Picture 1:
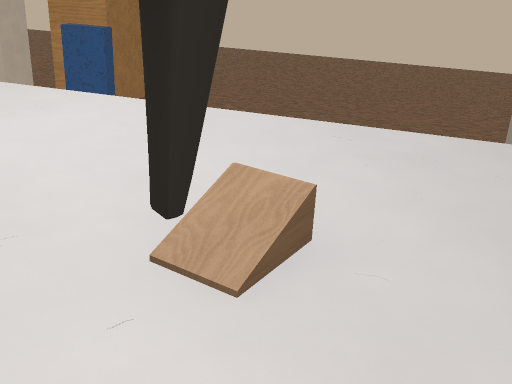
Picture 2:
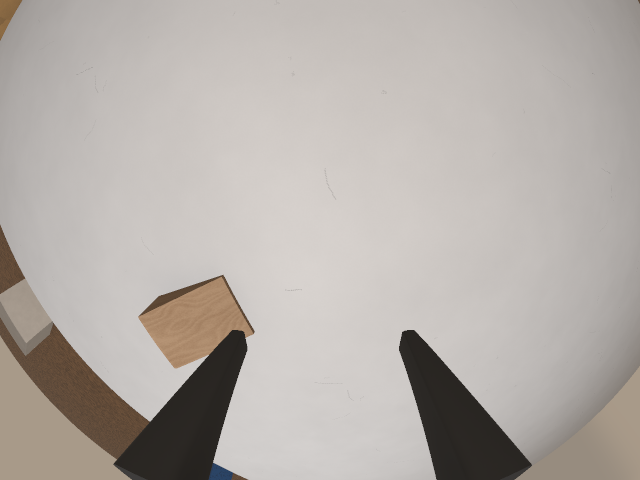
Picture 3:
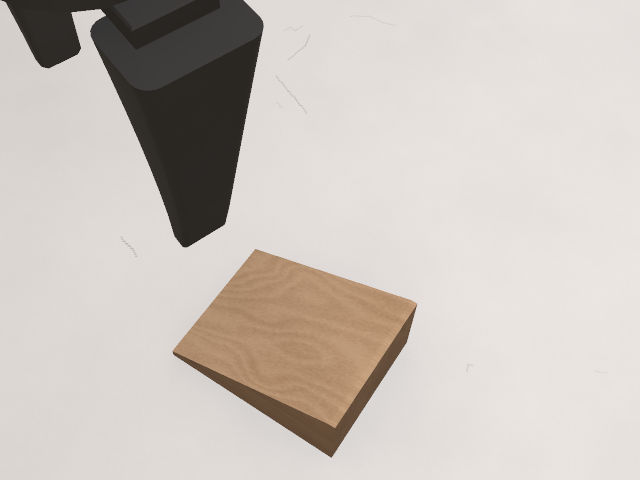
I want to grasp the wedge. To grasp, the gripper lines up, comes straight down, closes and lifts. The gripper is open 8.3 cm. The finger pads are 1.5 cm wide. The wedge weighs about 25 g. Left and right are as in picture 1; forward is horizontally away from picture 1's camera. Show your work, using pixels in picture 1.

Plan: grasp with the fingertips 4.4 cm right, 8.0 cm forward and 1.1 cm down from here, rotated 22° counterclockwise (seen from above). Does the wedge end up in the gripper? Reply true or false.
Open fingertips: (140, 216) and (247, 162)
Their height above the table: 1.9 cm
Way in: clear.
The fingers overlap it by 0.8 cm from their tips.
They only catch its edge, so the first finger pushes it aside.
Answer: false
